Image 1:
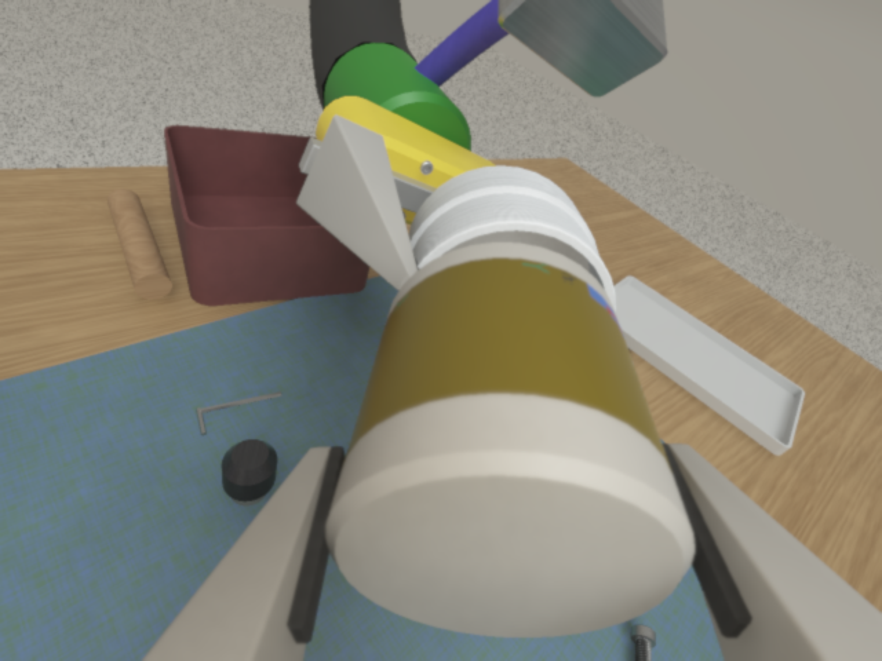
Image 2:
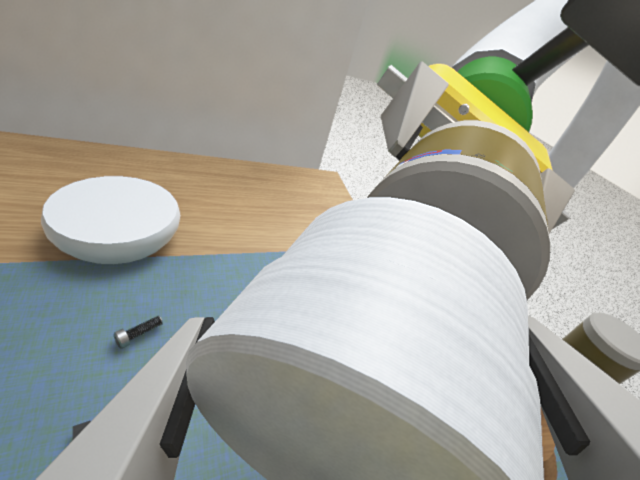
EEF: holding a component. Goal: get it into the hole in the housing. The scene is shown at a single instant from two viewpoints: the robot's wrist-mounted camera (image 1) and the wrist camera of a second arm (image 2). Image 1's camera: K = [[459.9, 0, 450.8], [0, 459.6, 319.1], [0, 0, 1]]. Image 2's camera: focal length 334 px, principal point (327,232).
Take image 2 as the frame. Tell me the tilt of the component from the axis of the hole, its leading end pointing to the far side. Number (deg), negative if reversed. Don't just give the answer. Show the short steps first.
Leading end at (439,253)
50 mm back along its center line: (462,191)
If it were straight, that would be at (461,180)
The difference has a component of 9.8 px to the far side
At about 2.24 px/mm, that's 9.8 / 2.24 = 4.4 mm
Its back end leans asin(4.4 / 50) = 5° that way, so its leading end points to the near side
Final answer: -5
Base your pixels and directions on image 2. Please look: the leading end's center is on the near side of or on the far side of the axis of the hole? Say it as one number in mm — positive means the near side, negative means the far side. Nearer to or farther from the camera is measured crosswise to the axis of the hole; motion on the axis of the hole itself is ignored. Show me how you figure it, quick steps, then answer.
Image 2: leading end at (439,253), hole at (396,296)
Image 1: leading end at (498,338), hole at (506,322)
Let g be the gap along the axis, d the offset away from image 2's camera, and s the offset to the right in image 2
s ≈ 7.4 mm
In image 2 it looks 16.9 mm out along the axis: 0.73 g - 0.68 d + 0.04 s = 16.9
In image 1 it looks 3.4 mm out along the axis: 0.58 g + 0.64 d - 0.51 s = 3.4
Solving: g = 18.0 mm, d = -5.1 mm
Final answer: +5.1
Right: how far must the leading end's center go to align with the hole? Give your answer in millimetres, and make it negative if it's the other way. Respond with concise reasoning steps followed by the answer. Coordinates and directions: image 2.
Leading end at (439,253), hole at (396,296)
Gap along the axis ≈ 18.1 mm
Pushed straight in, it lands at (427,294)
Its miss has a component of 28.9 px right
Scale that way ≈ 3.91 px/mm
Offset = 28.9 / 3.91 = 7.4 mm
Final answer: -7.4
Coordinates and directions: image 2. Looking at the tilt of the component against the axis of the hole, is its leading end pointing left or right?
Left
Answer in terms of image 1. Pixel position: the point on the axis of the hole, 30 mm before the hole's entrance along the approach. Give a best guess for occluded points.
(519,395)
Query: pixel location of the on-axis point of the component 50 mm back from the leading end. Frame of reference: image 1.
(502,536)
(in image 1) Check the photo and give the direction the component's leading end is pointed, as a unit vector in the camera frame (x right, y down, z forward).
[0.07, -0.61, 0.79]
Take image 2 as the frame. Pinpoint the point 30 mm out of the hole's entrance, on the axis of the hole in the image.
(420,236)
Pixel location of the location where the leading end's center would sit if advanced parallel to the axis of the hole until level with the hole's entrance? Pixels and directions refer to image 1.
(493,299)
